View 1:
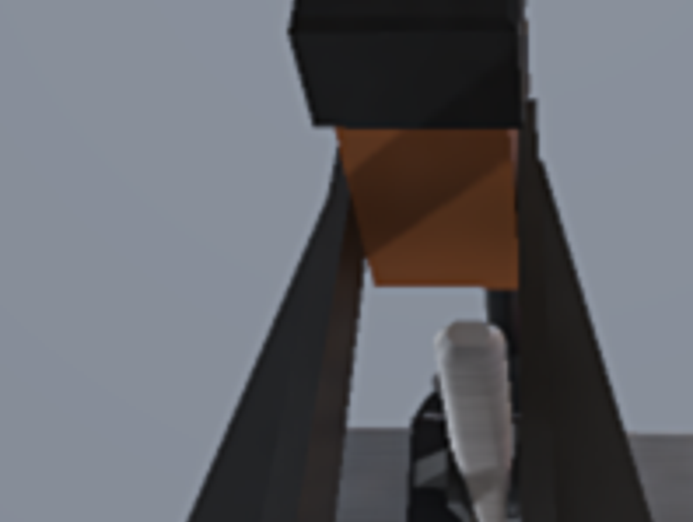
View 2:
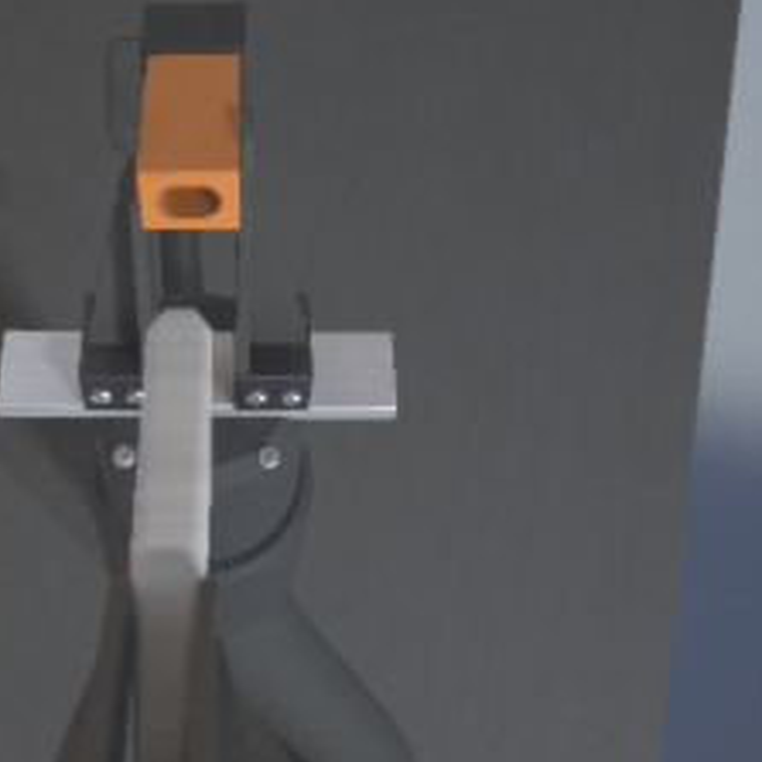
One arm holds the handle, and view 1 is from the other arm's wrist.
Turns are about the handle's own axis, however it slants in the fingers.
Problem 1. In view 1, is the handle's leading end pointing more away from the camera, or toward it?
Toward
